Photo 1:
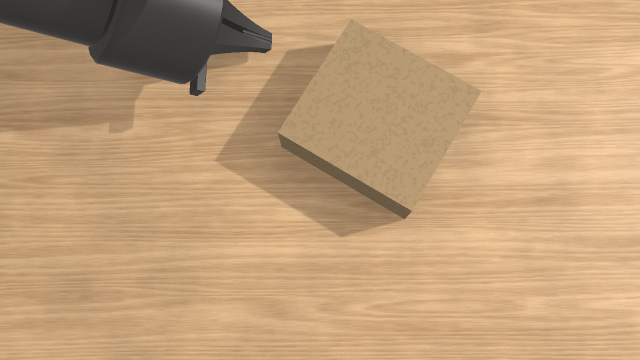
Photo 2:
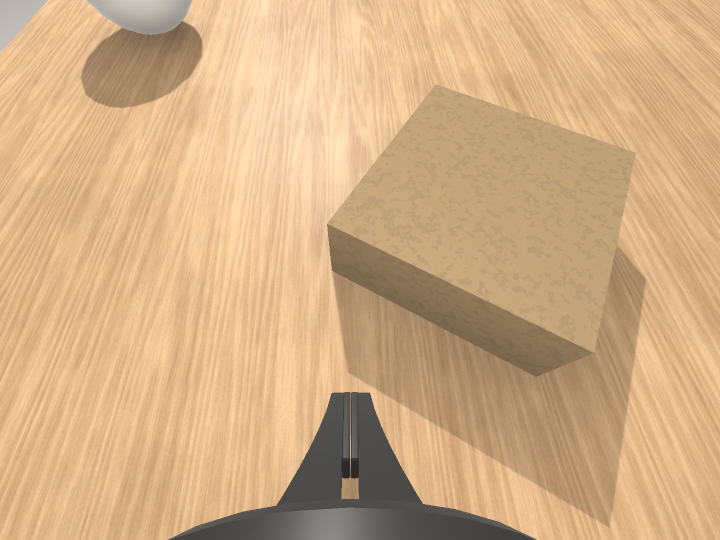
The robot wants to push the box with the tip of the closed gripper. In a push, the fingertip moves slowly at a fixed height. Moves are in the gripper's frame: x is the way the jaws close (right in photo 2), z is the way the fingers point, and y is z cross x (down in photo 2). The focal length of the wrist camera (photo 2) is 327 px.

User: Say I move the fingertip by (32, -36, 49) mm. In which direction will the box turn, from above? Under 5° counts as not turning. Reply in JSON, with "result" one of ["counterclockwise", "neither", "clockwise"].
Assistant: {"result": "clockwise"}

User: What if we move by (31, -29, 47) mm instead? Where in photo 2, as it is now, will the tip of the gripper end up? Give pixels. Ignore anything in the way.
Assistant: (427, 256)

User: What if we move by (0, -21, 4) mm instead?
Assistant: (351, 335)

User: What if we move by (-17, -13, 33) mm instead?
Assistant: (307, 307)

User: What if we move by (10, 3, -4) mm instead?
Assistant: (383, 417)
